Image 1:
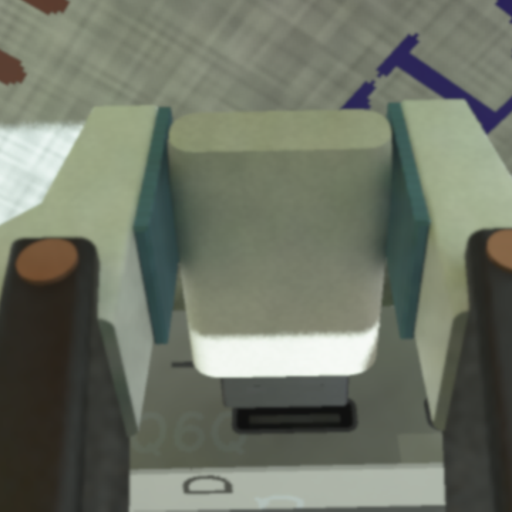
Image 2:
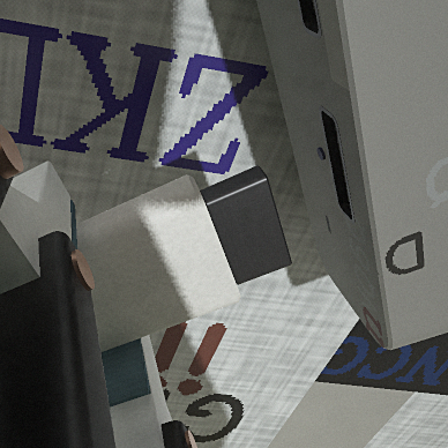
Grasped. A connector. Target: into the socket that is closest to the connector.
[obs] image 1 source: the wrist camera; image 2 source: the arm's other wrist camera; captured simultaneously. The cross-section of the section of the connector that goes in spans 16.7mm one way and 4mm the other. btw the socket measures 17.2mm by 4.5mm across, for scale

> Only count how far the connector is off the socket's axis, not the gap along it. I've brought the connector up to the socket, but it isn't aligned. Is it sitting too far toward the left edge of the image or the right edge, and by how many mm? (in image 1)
The left edge, 1 mm

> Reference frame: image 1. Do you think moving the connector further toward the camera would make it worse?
Yes

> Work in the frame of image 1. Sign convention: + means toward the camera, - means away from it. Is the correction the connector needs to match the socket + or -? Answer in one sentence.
The correction is -.

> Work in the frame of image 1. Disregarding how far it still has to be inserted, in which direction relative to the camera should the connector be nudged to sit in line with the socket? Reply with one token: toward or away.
away
